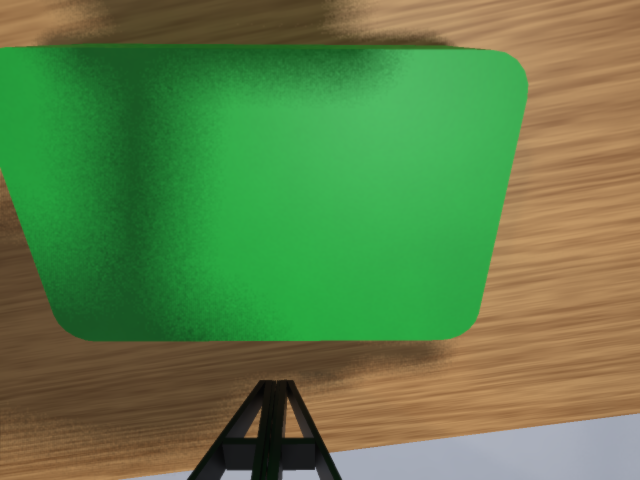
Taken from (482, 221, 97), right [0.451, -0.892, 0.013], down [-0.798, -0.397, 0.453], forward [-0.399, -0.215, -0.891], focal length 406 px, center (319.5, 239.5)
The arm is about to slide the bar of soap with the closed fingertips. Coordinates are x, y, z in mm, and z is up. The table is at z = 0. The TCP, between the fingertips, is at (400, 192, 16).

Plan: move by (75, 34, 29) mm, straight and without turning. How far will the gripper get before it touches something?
About 25 mm

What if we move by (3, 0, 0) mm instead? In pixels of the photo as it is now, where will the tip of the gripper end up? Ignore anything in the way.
(281, 381)
